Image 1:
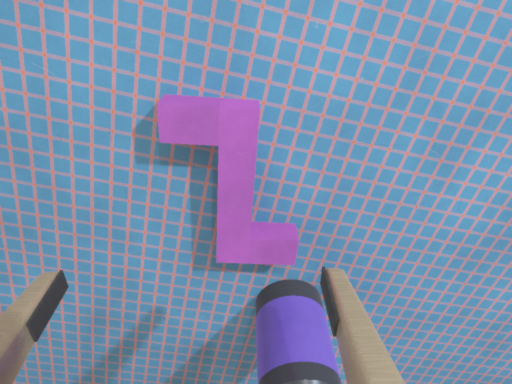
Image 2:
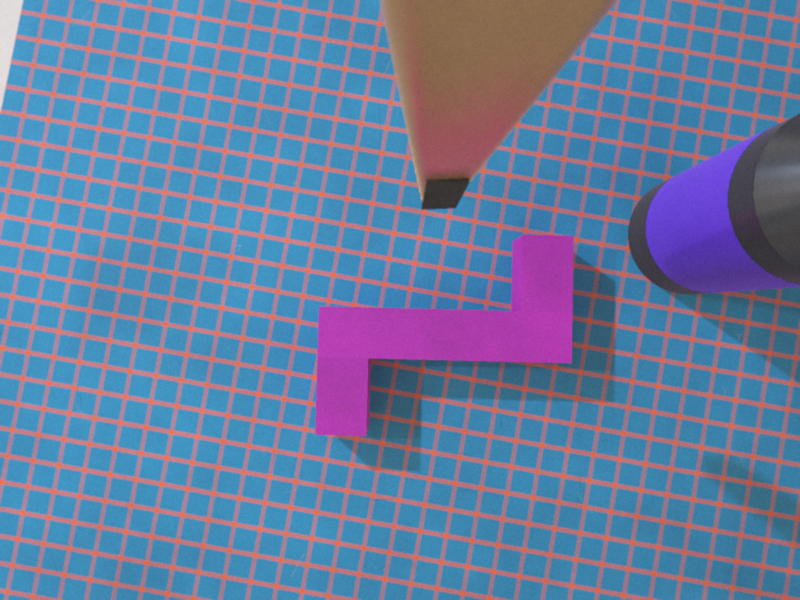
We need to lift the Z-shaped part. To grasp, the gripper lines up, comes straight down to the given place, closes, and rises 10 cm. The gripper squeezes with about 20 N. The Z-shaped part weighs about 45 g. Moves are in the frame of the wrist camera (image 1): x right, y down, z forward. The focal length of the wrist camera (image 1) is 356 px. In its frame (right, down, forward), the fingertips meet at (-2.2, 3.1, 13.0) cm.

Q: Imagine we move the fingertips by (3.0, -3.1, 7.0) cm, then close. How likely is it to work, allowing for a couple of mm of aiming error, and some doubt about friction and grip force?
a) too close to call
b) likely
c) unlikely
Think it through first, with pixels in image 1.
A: Open fingertips: (187, 191) and (352, 190)
Their height above the table: 0.8 cm
Way in: clear.
The fingers overlap it by 0.9 cm from their tips.
Width at the pads: 1.8 cm
Once gripped, the pads press on it head-on.
Weight: about 45 g
Center of mass: (235, 188), 0.3 cm horizontally from the middle of where it's gripped
The pads can hold that.
Answer: b
